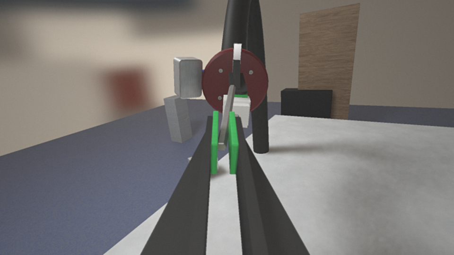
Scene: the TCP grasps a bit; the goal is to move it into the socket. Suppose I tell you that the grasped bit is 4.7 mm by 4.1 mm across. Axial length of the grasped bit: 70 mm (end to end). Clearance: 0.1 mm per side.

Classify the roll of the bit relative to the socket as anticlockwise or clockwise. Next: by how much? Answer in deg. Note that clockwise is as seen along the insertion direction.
Unclear from this view: somewhere between 1 degree anticlockwise and 43 degrees anticlockwise. I'd look again from closer, or from another side.

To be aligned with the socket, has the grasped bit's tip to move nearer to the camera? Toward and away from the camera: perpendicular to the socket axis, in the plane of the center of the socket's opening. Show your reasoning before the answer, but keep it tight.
Leading end at (232, 87), socket at (236, 116)
Gap along the axis ≈ 2.0 mm
Pushed straight in, it lands at (232, 86)
Its miss has a component of 30.1 px nearer to the camera
Scale that way ≈ 1.26 px/mm
Offset = 30.1 / 1.26 = 23.9 mm
So: No

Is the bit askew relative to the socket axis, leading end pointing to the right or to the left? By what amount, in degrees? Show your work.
Leading end at (232, 87)
50 mm back along its center line: (225, 123)
If it were straight, that would be at (233, 112)
The difference has a component of 9.0 px to the left
At about 1.95 px/mm, that's 9.0 / 1.95 = 4.6 mm
Its rear end leans asin(4.6 / 50) = 5° that way, so its leading end points to the right
So: Right, 5 degrees

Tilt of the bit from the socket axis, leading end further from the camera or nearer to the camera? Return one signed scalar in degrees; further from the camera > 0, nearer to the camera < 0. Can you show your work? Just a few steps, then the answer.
If it were straight, the bit would be seen about 14° from end-on
It's seen about 22° from end-on
Its rear end leans 22 - 14 = 8° further from the camera, so its leading end points nearer to the camera
So: -8

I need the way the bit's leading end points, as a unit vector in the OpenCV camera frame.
[0.09, -0.54, 0.84]
